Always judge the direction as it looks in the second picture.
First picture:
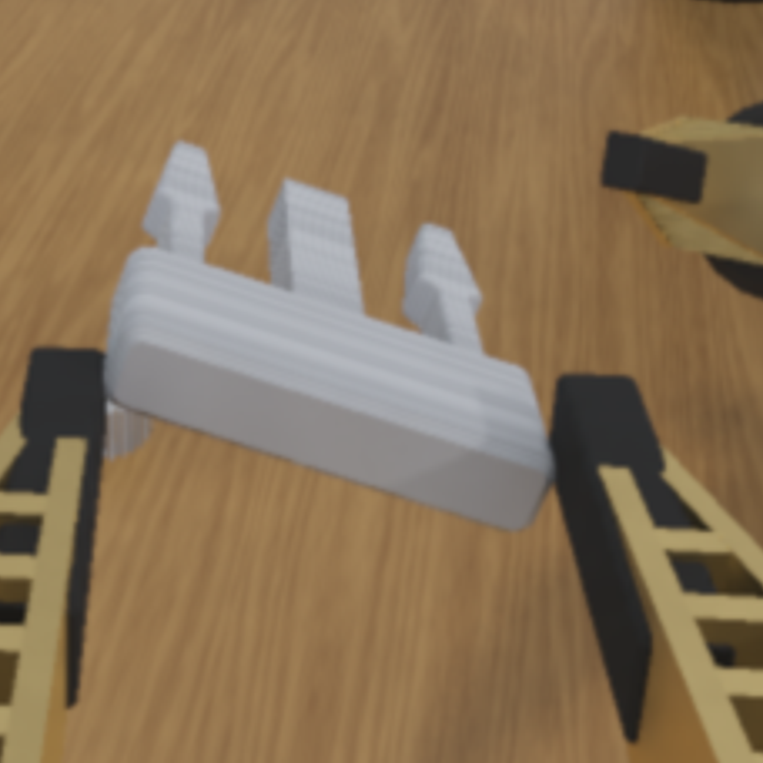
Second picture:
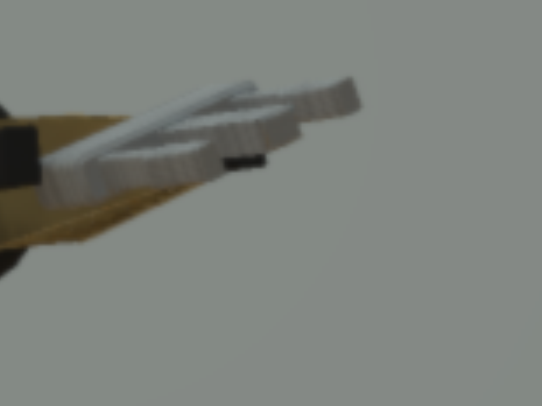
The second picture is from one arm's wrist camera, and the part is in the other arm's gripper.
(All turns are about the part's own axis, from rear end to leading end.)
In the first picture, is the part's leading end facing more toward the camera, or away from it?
Away
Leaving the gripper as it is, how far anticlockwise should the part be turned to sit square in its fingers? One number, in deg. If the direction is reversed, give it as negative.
-17
